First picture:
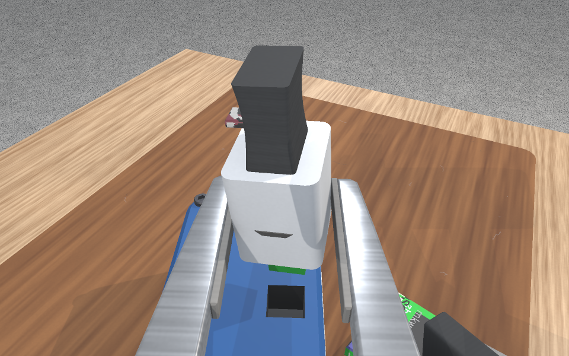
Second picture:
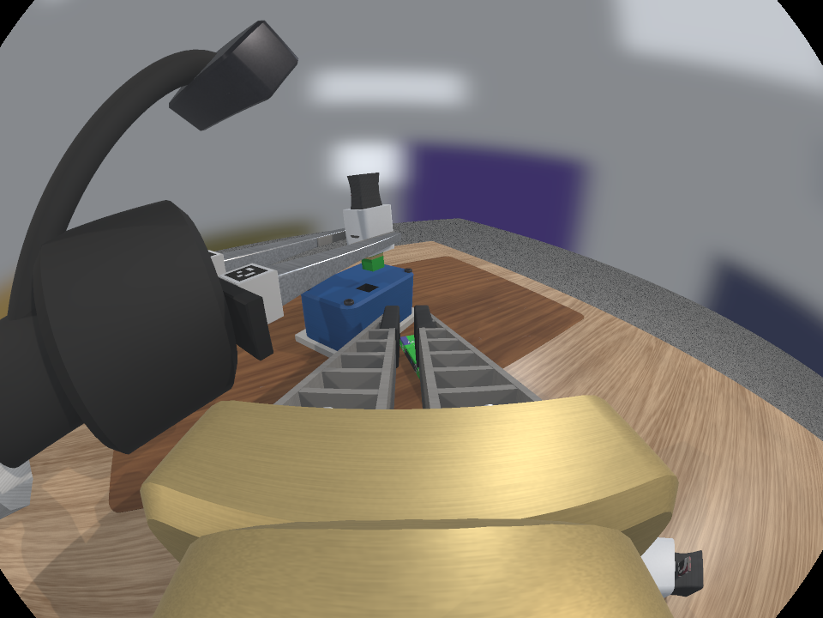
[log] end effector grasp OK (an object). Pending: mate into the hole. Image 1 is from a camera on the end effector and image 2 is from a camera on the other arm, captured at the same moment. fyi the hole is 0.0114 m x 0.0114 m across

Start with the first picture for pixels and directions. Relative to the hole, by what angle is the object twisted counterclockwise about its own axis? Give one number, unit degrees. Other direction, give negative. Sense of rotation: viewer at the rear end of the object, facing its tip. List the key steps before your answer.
Across its tip, its midline runs from (274, 257) to (307, 260)
Matched to the hole, that would run from (273, 259) to (307, 258)
So it's rolled about 10° clockwise
=> -10
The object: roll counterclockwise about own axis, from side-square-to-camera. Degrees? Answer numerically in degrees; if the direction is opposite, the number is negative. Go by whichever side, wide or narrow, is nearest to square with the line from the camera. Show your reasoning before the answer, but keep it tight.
Across its tip, its midline runs from (274, 257) to (307, 260)
Square to the camera, that would run from (273, 260) to (307, 257)
So it's rolled about 16° clockwise
=> -16
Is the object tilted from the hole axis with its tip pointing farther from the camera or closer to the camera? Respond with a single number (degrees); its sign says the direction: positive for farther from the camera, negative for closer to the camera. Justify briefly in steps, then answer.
Tip at (290, 258)
50 mm back along its center line: (274, 114)
If it were straight, that would be at (295, 108)
The difference has a component of 5.4 px closer to the camera
At about 2.26 px/mm, that's 5.4 / 2.26 = 2.4 mm
Its rear end leans asin(2.4 / 50) = 3° that way, so its tip points farther from the camera
=> 3
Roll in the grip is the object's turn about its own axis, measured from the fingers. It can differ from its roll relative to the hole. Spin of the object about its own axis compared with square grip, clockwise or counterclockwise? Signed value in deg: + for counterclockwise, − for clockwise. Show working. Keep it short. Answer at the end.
Across its tip, its midline runs from (274, 257) to (307, 260)
Square in the fingers, that would run from (273, 259) to (307, 258)
So it's rolled about 10° clockwise
=> -10
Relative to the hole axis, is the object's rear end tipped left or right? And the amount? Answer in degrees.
Left, 5 degrees
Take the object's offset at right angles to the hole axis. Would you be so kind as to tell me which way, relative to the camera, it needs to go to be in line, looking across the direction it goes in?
Toward the camera
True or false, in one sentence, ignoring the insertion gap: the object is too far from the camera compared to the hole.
True, it is too far from the camera.
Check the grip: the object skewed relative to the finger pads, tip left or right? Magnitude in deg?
Right, 5 degrees
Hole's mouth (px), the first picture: (285, 301)
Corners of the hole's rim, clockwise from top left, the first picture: (268, 284), (304, 286), (305, 318), (265, 317)
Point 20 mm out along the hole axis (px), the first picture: (287, 256)
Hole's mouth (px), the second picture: (367, 287)
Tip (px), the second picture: (373, 268)
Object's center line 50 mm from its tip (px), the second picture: (365, 192)
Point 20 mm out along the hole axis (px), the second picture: (366, 258)
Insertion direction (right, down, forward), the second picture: [-0.03, 0.89, 0.45]
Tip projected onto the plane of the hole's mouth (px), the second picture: (373, 285)
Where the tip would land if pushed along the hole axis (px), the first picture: (289, 285)
